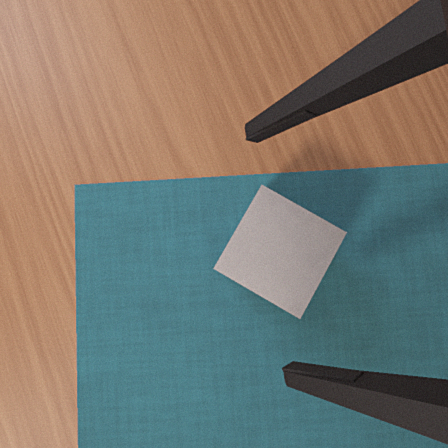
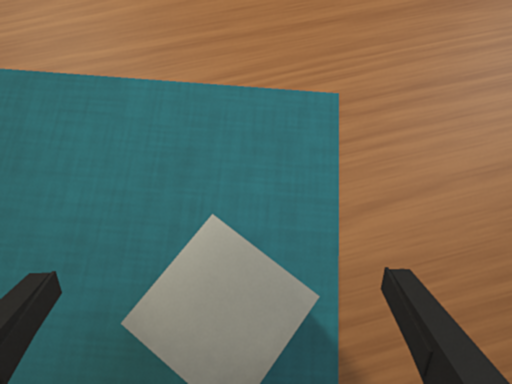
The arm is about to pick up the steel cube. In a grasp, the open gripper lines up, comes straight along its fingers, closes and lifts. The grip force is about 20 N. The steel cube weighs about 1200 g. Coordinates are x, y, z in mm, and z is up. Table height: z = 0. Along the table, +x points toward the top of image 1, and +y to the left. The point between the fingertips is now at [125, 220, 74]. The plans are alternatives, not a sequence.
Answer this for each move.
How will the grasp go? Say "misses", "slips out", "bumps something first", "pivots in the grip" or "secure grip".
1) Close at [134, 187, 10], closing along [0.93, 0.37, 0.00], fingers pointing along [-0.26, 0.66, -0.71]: slips out
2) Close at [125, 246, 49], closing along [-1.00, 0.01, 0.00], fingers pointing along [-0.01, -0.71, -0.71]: slips out
